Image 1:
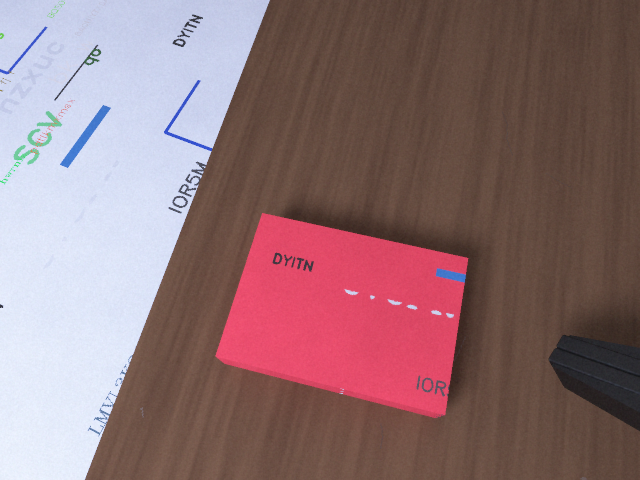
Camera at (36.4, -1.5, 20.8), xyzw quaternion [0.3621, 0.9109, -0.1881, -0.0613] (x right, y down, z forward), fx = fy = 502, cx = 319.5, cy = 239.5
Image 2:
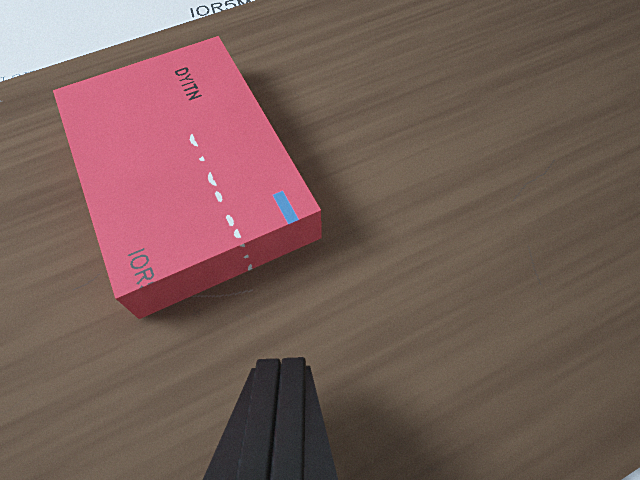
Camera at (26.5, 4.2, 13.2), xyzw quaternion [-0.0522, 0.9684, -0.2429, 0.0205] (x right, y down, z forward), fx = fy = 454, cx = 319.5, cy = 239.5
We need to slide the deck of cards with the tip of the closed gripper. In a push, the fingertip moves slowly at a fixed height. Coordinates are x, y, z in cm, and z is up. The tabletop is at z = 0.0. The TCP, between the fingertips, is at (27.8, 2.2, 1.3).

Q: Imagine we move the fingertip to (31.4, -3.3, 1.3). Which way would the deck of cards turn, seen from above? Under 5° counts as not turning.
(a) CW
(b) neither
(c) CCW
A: b

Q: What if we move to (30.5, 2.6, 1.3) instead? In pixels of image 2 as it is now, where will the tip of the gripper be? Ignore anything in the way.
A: (177, 391)

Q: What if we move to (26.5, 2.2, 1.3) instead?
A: (335, 394)

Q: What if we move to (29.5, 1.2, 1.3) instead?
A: (228, 342)

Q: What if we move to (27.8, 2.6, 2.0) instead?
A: (278, 400)

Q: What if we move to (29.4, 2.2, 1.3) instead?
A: (223, 381)

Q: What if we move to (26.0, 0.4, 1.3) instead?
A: (363, 328)
